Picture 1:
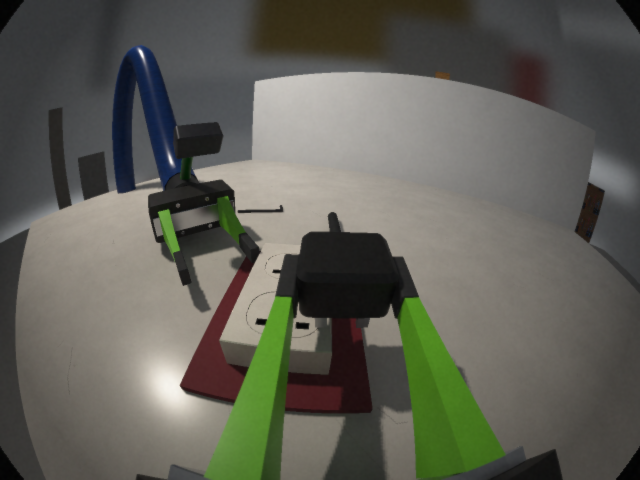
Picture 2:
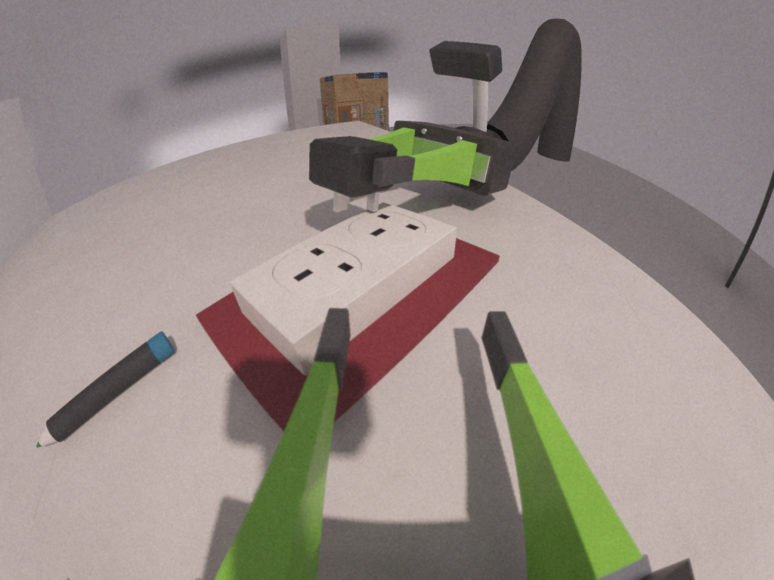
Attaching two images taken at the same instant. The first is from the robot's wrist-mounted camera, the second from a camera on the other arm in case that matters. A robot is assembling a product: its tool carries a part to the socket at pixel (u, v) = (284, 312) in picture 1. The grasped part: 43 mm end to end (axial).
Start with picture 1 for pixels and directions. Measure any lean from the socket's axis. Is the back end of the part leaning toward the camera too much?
Yes
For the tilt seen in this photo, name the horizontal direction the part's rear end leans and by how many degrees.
Left, 2.8°
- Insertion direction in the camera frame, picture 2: [0.02, 0.77, 0.64]
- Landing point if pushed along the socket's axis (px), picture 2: [349, 213]
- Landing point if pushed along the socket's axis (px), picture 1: [339, 316]
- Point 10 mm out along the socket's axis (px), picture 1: [284, 299]
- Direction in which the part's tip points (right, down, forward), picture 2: [-0.10, 0.81, 0.58]
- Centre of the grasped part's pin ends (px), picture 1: [340, 312]
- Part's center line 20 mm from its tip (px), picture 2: [350, 178]
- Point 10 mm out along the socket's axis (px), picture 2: [386, 211]
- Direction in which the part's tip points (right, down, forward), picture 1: [-0.01, 0.84, 0.55]
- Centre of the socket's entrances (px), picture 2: [386, 227]
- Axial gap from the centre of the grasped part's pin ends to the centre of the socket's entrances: 3.3 mm
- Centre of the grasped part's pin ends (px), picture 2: [349, 208]
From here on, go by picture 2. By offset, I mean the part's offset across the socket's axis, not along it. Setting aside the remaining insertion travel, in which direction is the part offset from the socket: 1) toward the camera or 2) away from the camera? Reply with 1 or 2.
2
